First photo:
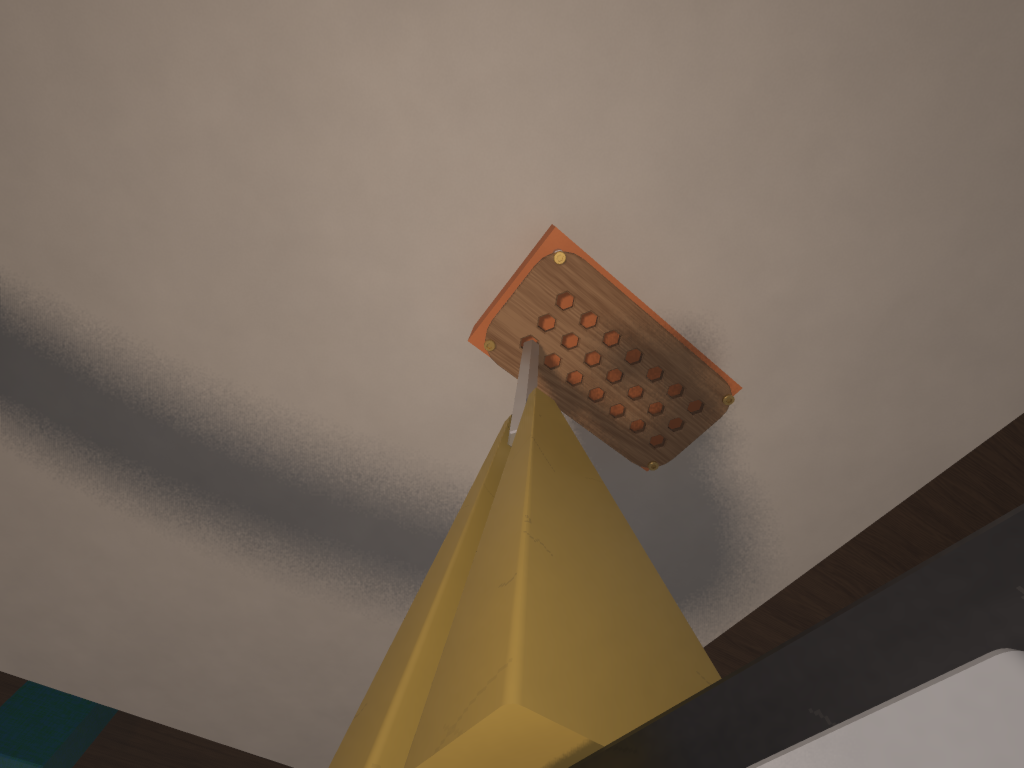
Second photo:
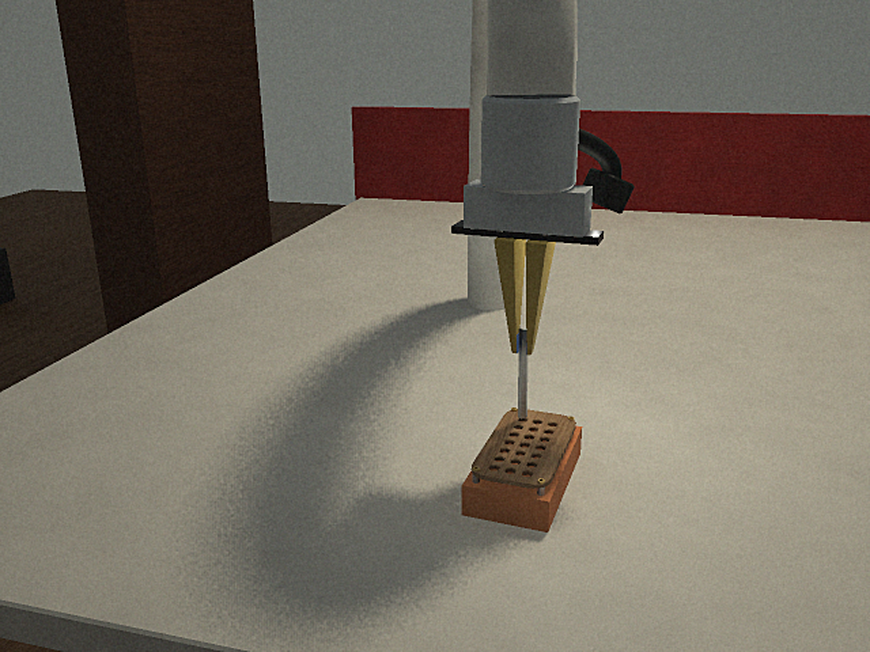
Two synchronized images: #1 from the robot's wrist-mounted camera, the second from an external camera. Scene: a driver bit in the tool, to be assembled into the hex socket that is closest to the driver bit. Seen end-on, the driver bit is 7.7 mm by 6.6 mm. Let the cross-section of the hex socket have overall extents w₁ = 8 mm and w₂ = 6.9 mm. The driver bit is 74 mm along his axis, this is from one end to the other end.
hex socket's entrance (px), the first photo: (529, 344)
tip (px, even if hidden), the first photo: (530, 347)
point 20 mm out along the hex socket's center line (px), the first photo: (529, 361)
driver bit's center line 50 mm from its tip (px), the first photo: (525, 399)
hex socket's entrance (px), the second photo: (522, 419)
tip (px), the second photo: (522, 417)
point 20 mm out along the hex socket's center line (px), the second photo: (523, 396)
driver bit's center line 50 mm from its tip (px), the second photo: (523, 357)
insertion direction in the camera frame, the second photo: [0.01, 0.94, 0.34]
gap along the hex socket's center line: 2.2 mm
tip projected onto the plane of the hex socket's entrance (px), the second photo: (522, 419)
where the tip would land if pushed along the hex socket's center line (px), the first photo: (530, 345)
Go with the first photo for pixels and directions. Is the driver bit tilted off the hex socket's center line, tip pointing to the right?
yes
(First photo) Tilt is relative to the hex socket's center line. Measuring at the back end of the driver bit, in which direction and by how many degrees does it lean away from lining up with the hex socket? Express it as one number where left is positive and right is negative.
+3°
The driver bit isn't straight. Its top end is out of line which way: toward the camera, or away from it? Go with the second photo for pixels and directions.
away
